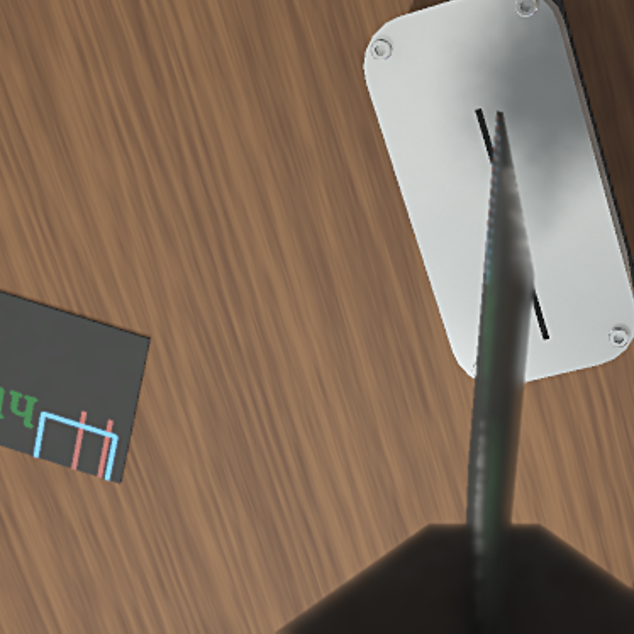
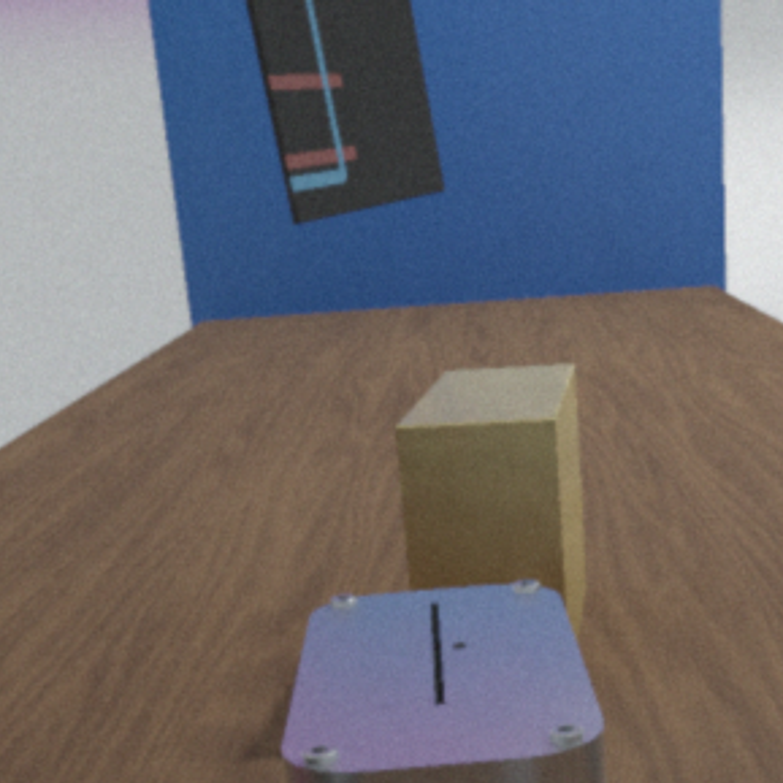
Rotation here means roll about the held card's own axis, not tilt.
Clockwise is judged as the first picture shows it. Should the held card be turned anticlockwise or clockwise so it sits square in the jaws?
Anticlockwise
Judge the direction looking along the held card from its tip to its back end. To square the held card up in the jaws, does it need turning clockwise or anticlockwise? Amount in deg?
Clockwise, 4 degrees
